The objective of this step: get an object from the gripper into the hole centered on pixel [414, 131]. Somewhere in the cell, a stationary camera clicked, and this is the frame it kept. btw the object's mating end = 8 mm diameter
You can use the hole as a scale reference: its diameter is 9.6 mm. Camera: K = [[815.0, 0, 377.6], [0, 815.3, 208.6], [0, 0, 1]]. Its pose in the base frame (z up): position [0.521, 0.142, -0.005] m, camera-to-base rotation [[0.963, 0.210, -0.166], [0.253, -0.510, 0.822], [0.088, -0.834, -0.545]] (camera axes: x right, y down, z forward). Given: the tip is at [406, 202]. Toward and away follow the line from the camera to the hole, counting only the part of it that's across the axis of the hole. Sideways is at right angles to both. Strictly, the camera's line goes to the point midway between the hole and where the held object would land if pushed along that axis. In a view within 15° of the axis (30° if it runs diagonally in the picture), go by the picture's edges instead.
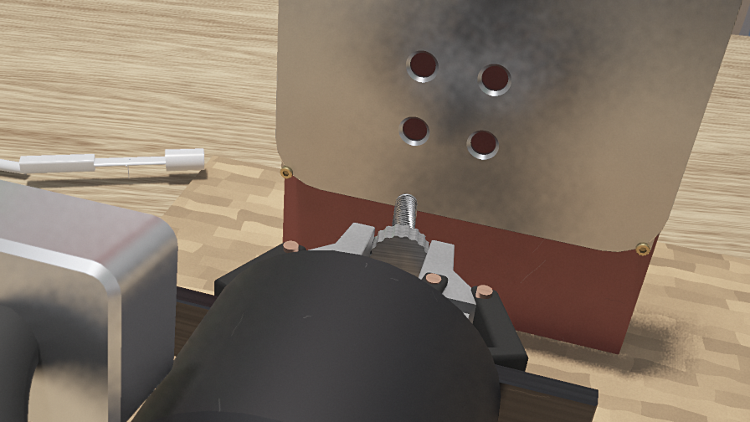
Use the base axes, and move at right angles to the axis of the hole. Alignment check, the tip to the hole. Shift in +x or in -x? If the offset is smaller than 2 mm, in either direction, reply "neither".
-x
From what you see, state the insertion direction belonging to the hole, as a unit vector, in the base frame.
[0.00, 1.00, 0.00]
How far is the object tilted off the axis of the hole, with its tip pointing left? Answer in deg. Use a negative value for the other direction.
9
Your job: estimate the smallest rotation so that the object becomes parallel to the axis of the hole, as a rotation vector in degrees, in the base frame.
[0, 0, -9]
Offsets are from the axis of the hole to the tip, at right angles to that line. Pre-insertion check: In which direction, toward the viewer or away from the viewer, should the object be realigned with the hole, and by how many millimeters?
Toward the viewer, 10.5 mm
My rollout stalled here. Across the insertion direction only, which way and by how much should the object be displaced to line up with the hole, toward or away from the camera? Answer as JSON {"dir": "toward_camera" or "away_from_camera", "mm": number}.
{"dir": "toward_camera", "mm": 10.5}
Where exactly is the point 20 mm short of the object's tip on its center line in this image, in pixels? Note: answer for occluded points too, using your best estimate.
[402, 234]
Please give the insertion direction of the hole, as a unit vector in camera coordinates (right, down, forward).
[0.25, -0.51, 0.82]
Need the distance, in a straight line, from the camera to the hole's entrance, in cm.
31.0 cm
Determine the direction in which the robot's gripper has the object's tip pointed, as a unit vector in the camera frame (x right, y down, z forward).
[0.09, -0.53, 0.84]
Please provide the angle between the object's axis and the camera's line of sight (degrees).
32°
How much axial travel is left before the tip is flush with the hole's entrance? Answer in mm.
30.5 mm
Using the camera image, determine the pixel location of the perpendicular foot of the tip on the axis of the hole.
[394, 169]
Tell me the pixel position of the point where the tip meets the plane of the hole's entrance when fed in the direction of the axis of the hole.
[424, 162]
